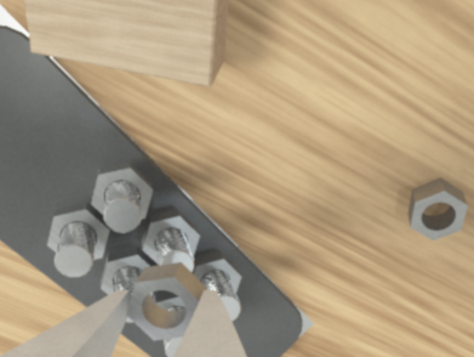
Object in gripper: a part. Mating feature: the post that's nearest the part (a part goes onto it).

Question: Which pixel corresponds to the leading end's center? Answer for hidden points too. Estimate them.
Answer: [171, 292]
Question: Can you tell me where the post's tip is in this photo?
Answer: [177, 266]
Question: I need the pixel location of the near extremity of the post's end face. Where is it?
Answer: [174, 250]
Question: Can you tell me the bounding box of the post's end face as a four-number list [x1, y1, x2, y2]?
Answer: [160, 250, 194, 281]
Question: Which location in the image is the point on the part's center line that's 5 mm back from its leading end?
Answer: [167, 302]
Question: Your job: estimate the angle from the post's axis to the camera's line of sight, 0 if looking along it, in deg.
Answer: 23
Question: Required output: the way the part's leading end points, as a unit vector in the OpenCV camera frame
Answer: [0.00, -0.44, 0.90]
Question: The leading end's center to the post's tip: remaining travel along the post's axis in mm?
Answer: 20.8 mm
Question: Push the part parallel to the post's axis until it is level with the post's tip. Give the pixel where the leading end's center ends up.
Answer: [165, 262]
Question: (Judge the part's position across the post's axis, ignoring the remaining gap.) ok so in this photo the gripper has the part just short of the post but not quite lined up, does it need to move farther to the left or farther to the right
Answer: farther to the right
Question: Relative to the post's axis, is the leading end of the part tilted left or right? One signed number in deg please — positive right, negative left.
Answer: 17
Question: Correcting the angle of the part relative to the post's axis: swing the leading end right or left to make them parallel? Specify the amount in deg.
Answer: 17° left
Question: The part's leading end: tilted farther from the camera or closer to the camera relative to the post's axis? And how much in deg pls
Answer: 1° closer
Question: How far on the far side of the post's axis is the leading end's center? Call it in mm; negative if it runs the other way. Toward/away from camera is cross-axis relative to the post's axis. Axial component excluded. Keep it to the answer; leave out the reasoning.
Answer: -1.9
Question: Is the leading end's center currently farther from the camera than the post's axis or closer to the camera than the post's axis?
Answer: closer
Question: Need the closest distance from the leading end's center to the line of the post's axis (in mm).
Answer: 3.7
